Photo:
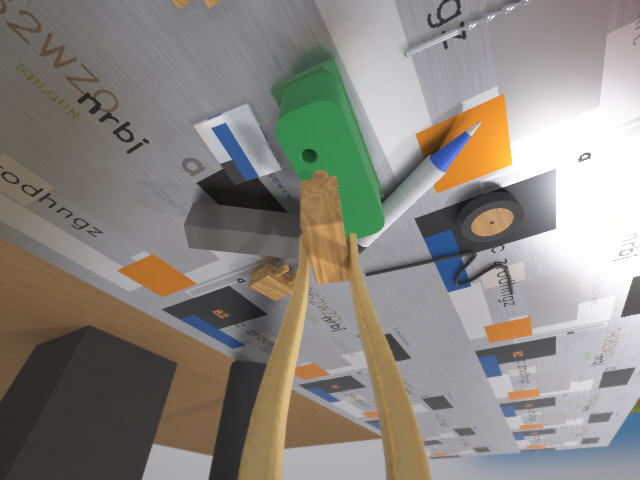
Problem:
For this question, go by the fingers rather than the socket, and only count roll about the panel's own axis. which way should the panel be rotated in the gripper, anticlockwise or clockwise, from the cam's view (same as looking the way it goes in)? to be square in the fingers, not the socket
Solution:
clockwise
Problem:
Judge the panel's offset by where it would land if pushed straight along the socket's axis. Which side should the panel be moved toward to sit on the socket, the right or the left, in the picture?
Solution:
left
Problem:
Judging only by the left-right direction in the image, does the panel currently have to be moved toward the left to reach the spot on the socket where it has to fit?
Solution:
Yes
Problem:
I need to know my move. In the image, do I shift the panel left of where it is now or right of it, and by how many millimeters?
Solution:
Left of it, 4.2 mm
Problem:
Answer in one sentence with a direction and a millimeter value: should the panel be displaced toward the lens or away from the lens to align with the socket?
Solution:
It should be displaced 4.7 mm away from the lens.
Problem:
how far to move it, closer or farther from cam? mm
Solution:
farther, 4.7 mm
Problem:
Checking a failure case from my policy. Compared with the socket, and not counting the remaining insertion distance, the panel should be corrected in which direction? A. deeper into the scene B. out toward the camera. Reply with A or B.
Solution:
A
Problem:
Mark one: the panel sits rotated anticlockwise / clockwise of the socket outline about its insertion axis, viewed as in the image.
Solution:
clockwise
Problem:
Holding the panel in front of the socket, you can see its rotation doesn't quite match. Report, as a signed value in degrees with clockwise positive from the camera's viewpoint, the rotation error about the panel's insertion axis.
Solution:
+14 degrees
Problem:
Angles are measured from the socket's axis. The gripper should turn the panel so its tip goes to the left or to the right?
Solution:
So the tip goes to the right.
